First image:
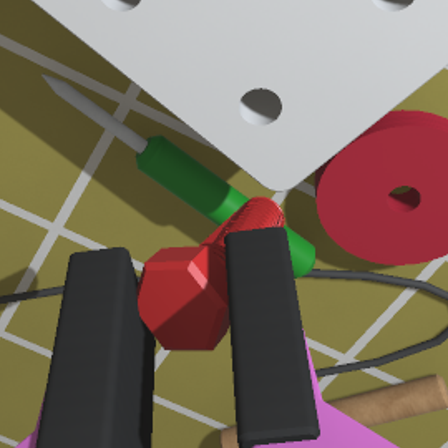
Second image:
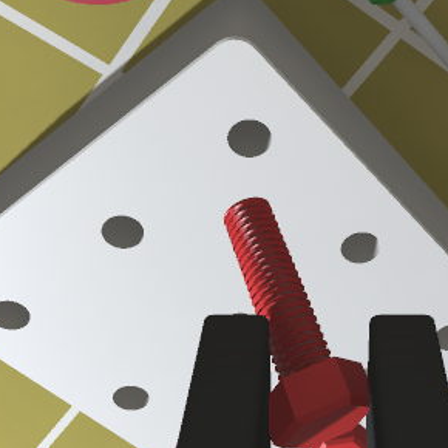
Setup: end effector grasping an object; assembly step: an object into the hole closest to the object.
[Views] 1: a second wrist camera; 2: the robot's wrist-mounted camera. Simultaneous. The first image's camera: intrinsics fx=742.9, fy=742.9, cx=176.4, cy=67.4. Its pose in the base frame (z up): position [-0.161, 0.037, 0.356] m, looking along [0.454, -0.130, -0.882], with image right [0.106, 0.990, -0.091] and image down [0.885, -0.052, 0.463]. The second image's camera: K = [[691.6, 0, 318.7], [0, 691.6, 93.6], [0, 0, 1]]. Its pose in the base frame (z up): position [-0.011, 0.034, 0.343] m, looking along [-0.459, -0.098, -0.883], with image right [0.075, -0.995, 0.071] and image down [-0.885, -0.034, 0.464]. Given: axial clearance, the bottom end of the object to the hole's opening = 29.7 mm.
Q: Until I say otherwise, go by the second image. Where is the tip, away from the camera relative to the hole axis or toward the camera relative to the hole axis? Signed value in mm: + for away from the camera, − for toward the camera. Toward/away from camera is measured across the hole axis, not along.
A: -4.5
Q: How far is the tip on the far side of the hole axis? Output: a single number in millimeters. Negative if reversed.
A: -4.5
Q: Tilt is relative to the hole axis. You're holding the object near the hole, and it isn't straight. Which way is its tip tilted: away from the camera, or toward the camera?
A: toward
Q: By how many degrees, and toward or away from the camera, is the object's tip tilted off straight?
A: 18 degrees, toward the camera.
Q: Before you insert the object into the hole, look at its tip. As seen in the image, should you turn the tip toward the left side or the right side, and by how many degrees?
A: The right side, 19 degrees
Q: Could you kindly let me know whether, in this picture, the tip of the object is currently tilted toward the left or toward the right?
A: The tip is tilted toward the left.
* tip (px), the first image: (263, 217)
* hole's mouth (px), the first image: (260, 107)
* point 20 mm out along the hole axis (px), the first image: (261, 163)
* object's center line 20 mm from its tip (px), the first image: (218, 264)
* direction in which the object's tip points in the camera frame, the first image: [0.44, -0.17, 0.88]
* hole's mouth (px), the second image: (249, 138)
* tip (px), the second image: (246, 211)
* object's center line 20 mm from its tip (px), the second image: (289, 324)
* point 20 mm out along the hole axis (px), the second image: (247, 198)
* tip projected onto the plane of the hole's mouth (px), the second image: (249, 119)
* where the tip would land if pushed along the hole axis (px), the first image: (261, 125)
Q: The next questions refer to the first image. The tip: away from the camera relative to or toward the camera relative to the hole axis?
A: away
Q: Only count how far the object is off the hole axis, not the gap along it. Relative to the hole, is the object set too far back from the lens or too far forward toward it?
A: Too far back from the lens, 4.5 mm.
